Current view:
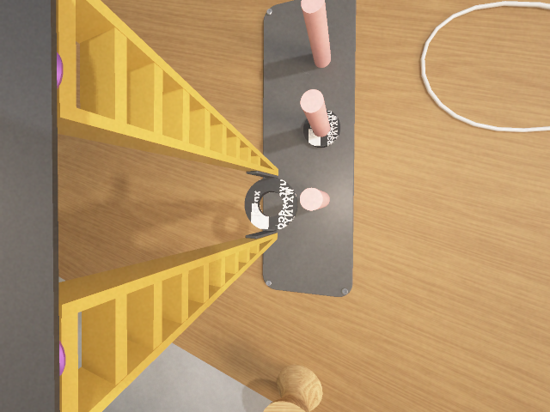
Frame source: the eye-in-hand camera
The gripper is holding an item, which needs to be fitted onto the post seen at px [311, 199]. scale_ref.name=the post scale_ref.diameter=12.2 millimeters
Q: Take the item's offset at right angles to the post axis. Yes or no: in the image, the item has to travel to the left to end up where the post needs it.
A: No
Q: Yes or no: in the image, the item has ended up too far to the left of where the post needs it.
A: Yes
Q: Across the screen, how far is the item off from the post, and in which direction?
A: 18.4 mm to the left
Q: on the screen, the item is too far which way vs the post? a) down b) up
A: a
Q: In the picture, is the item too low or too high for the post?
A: It's too low in the picture.
